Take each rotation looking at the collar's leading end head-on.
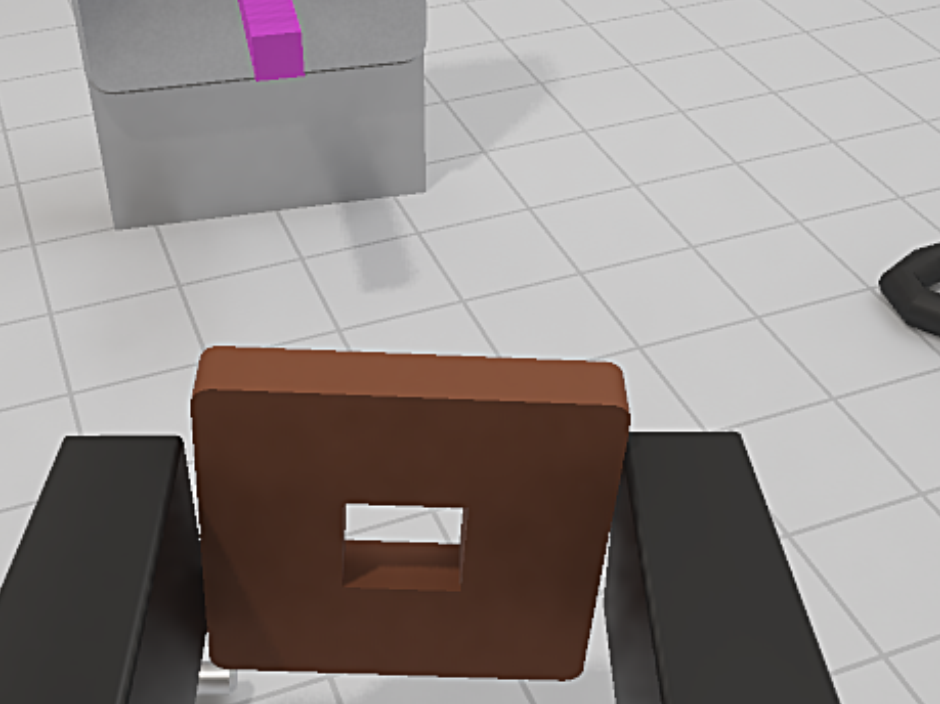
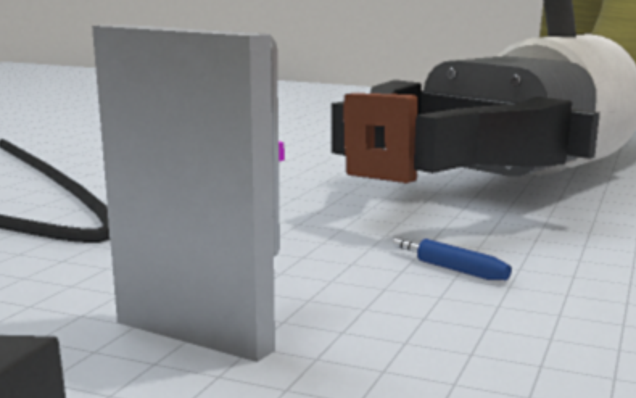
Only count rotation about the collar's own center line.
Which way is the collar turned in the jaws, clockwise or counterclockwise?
counterclockwise
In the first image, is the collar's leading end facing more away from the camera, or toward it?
away
